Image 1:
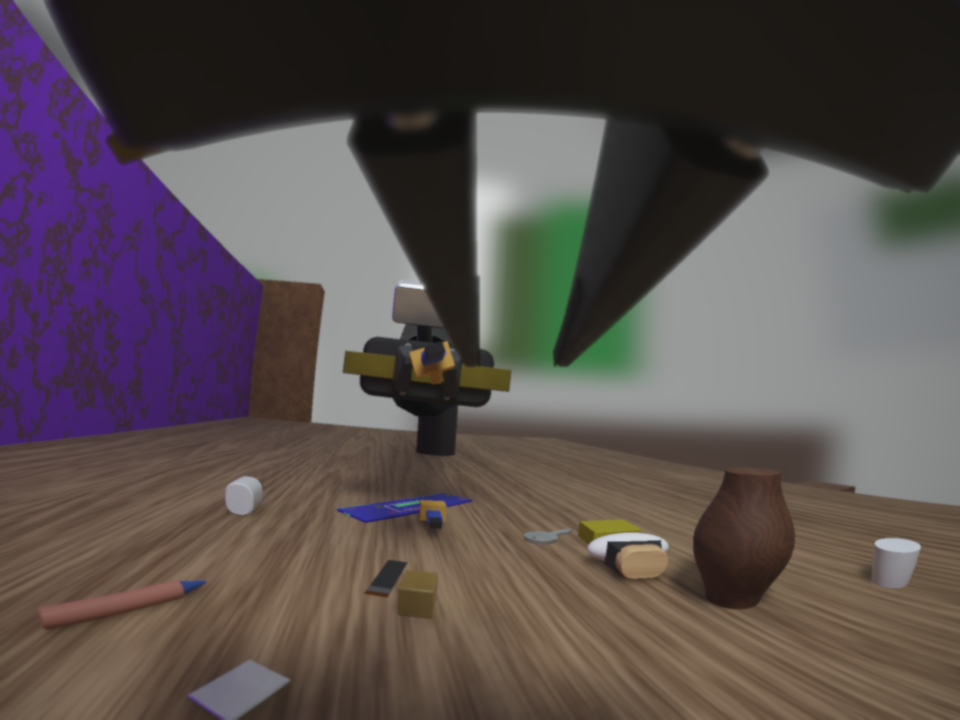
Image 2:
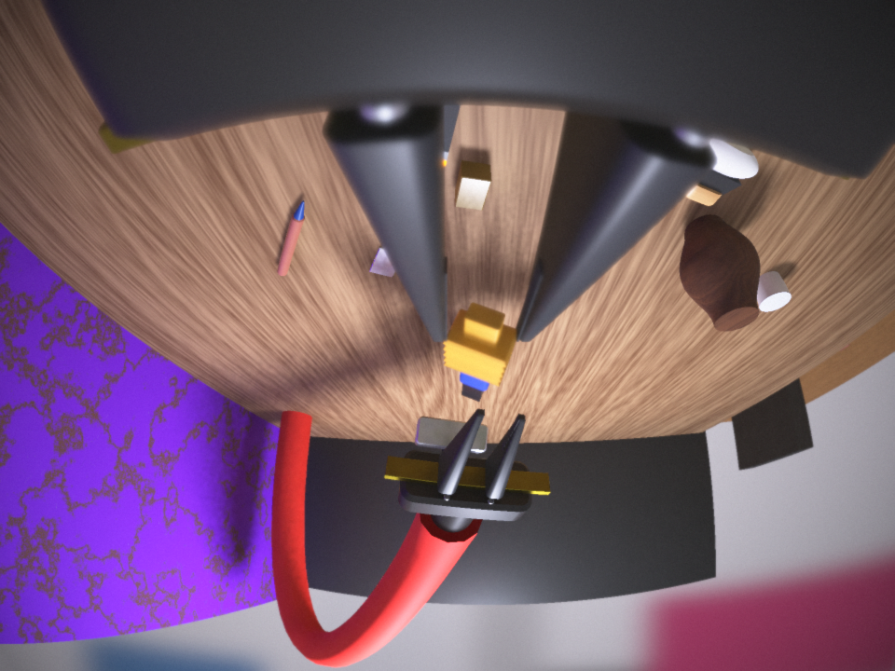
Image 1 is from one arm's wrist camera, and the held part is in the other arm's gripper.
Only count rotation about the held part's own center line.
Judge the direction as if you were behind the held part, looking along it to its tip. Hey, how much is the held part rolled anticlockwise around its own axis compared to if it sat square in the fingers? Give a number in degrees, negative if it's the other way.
-23
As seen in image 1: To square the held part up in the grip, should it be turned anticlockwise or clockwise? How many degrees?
23° clockwise
